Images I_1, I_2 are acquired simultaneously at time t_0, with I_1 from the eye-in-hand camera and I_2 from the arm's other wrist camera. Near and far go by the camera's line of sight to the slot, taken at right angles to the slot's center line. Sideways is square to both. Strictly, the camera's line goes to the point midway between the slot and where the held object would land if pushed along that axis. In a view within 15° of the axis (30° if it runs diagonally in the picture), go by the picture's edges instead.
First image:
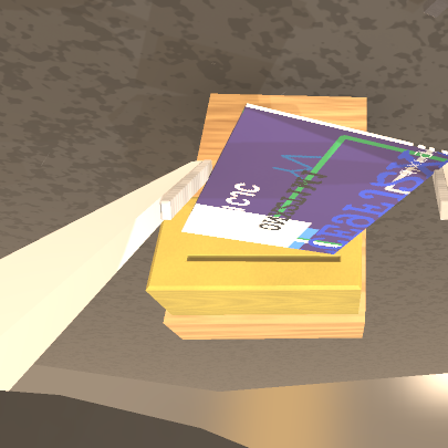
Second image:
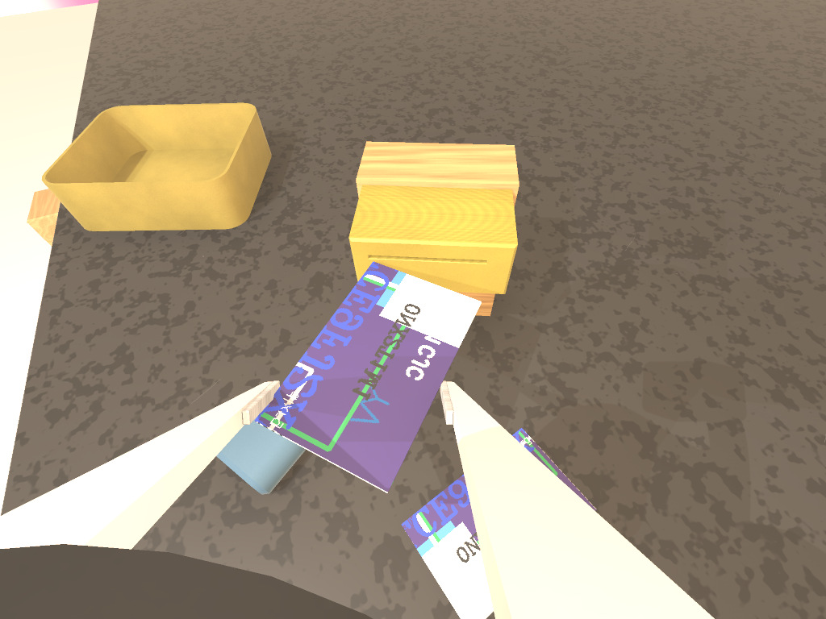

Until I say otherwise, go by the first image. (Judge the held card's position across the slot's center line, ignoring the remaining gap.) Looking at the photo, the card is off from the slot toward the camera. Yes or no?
No

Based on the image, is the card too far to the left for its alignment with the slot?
No

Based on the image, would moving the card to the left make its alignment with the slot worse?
No

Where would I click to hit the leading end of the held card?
(261, 242)

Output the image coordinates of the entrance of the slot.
(264, 258)

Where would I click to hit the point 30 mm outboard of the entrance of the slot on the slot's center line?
(254, 229)

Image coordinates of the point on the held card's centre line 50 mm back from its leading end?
(308, 188)

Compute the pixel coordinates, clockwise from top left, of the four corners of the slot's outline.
(188, 255), (339, 255), (339, 261), (187, 261)

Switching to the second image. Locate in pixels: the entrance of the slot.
(427, 259)

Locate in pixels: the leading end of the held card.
(425, 281)

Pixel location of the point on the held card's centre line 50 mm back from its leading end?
(370, 370)

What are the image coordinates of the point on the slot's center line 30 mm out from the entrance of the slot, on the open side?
(422, 311)

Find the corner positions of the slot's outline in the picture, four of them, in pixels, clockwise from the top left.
(368, 255), (486, 260), (485, 263), (369, 258)

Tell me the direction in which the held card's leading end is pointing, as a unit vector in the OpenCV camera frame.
[0.44, -0.73, 0.52]

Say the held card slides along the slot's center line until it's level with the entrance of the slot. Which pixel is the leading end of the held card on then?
(427, 262)

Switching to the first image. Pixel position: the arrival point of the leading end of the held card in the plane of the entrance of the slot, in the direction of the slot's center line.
(264, 252)

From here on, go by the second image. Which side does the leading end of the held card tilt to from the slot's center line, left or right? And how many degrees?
Right, 21°

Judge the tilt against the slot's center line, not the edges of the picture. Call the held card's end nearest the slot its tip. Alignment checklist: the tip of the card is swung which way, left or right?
right
